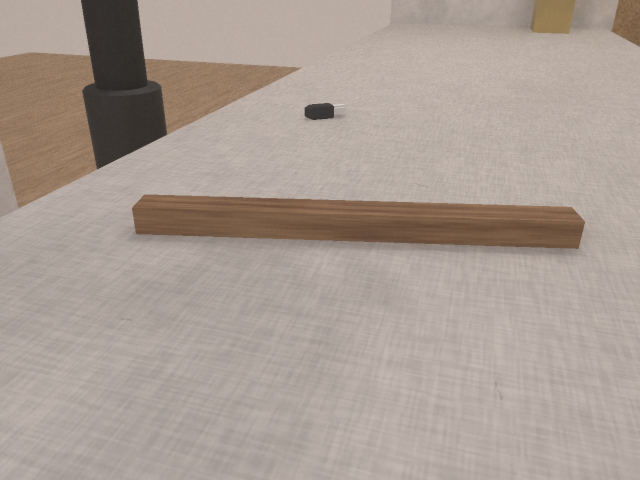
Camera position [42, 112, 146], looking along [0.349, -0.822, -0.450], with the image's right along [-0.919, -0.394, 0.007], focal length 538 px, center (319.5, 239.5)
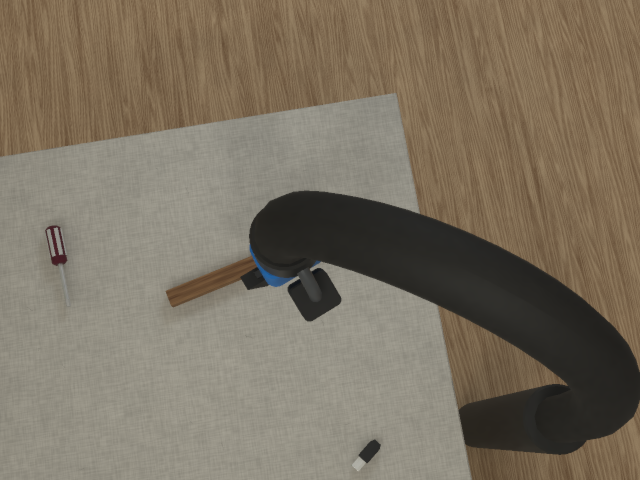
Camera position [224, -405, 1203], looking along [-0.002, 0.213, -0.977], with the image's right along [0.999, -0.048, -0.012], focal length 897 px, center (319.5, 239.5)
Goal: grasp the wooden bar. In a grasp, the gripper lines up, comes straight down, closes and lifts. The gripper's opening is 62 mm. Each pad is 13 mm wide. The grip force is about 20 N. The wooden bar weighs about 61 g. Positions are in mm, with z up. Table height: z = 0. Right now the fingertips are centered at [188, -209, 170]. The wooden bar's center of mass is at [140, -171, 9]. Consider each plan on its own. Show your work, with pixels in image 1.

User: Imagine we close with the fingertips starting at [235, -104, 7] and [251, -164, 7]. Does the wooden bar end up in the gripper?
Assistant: Open fingertips: [157, 240] and [195, 199]
Their height above the table: 7 mm
Way in: clear.
The fingers overlap it by 11 mm from their tips.
Width at the pads: 22 mm
Once gripped, the pads press on it about 5° from head-on.
Weight: about 61 g
Center of mass: [353, 220], 109 mm horizontally from the middle of where it's gripped
The pads can hold that.
Answer: Yes.

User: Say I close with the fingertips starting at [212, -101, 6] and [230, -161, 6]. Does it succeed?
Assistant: Open fingertips: [188, 251] and [218, 207]
Their height above the table: 6 mm
Way in: clear.
The fingers overlap it by 12 mm from their tips.
Width at the pads: 22 mm
Once gripped, the pads press on it about 5° from head-on.
Weight: about 61 g
Center of mass: [353, 220], 89 mm horizontally from the middle of where it's gripped
The pads can hold that.
Answer: Yes
